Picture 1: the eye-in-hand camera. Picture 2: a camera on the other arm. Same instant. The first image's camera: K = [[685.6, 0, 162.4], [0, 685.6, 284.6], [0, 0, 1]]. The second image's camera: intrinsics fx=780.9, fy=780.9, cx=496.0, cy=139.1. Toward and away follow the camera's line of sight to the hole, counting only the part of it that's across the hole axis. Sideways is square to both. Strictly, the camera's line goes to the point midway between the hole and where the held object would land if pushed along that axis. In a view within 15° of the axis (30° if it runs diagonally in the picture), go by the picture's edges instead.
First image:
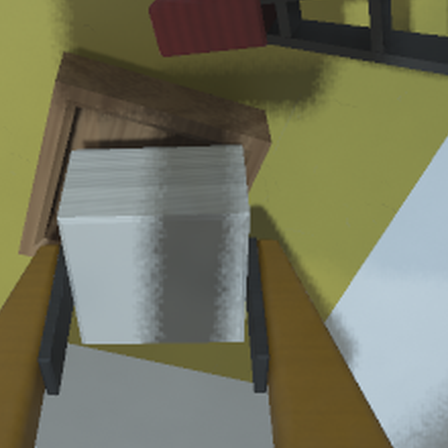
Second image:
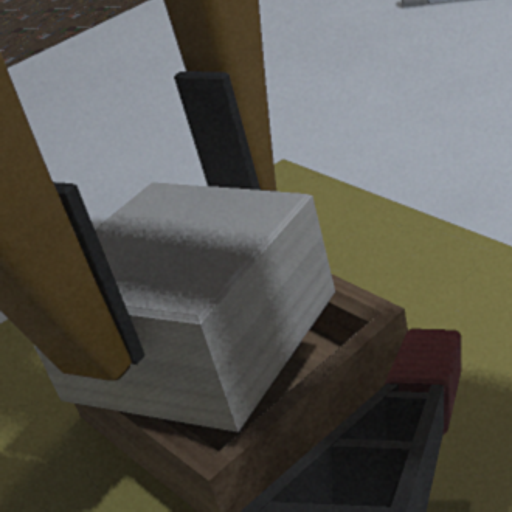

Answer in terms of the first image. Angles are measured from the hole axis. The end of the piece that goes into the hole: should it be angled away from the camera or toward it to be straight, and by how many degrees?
Away from the camera, 2°

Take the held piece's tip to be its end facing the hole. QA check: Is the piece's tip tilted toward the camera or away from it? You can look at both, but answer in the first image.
The tip is tilted 2° toward the camera.

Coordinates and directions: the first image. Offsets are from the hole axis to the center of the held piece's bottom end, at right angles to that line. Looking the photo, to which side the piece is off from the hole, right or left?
Right

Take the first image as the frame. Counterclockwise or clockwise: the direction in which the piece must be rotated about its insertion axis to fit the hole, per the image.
clockwise

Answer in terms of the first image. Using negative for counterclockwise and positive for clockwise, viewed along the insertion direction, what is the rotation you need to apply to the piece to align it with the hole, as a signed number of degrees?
+20°

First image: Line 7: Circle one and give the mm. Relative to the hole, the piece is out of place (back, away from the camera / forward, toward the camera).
Back, away from the camera, 0.9 mm
